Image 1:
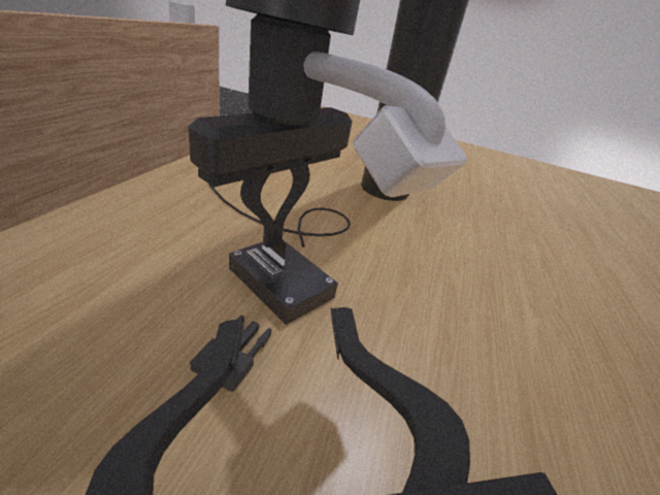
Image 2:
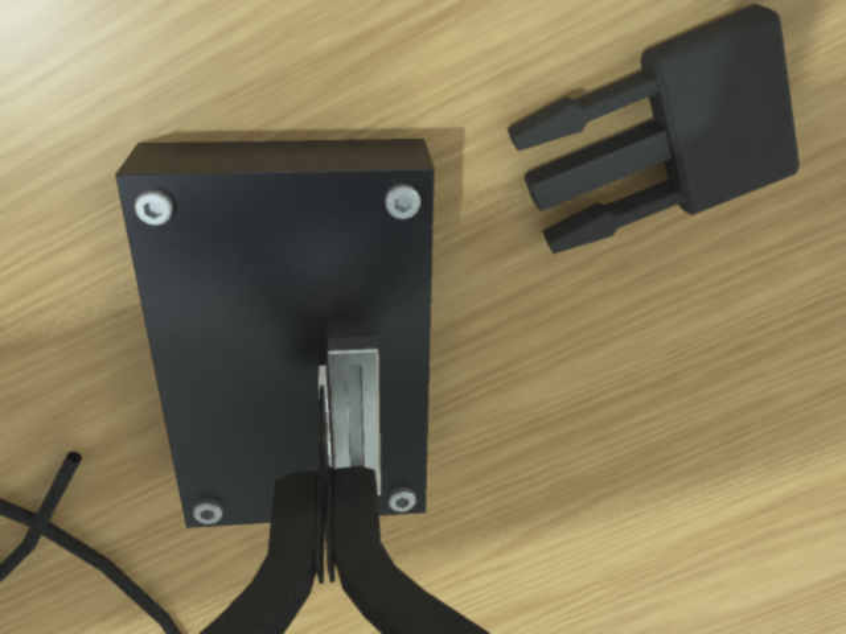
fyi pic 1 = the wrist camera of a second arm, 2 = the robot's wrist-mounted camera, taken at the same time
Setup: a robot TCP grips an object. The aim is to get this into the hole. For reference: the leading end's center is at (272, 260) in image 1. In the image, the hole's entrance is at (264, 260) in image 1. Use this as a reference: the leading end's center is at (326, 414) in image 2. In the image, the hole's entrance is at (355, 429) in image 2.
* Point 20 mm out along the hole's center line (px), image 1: (265, 240)
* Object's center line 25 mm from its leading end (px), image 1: (274, 235)
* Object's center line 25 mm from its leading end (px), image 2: (325, 508)
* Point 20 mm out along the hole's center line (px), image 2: (358, 502)
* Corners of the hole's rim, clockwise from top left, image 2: (346, 367), (360, 366), (364, 485), (352, 486)
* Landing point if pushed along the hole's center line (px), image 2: (326, 414)
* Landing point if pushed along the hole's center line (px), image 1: (272, 260)
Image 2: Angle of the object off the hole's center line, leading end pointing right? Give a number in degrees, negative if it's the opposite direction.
0
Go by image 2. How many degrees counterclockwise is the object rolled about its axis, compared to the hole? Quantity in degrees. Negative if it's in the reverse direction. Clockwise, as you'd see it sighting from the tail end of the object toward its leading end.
0
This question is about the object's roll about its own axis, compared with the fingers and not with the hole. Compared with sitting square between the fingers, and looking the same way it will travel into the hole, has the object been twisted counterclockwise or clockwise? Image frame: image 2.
clockwise
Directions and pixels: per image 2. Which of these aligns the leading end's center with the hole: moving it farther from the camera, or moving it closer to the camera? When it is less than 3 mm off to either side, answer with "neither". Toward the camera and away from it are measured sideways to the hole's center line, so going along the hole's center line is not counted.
Farther
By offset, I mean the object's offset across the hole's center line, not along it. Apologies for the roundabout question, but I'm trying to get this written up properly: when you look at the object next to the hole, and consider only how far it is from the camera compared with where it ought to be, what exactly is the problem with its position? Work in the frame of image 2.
It's too close to the camera
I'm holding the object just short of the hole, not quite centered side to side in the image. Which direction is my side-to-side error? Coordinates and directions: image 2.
Leftward.
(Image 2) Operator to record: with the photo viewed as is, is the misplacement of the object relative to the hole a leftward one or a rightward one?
Leftward
